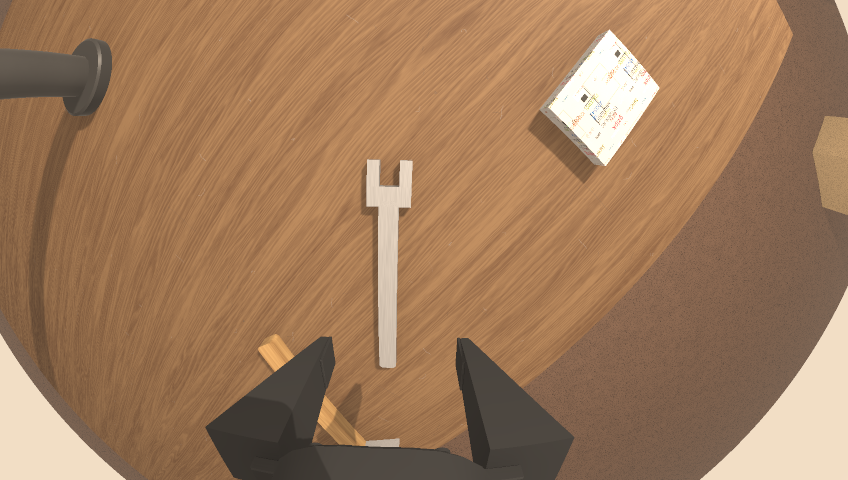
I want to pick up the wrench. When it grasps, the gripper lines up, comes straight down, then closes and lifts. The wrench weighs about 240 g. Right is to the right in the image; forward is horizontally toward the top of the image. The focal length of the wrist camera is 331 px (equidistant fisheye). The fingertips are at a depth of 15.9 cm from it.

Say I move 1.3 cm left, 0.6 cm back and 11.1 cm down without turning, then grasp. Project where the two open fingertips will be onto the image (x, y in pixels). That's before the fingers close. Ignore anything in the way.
(348, 277) and (424, 278)

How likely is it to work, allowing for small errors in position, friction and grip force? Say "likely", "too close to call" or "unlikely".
unlikely

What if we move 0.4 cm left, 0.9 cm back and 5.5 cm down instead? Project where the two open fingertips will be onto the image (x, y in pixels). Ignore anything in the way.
(346, 314) and (439, 315)

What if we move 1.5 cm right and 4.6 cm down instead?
(373, 308) and (471, 308)
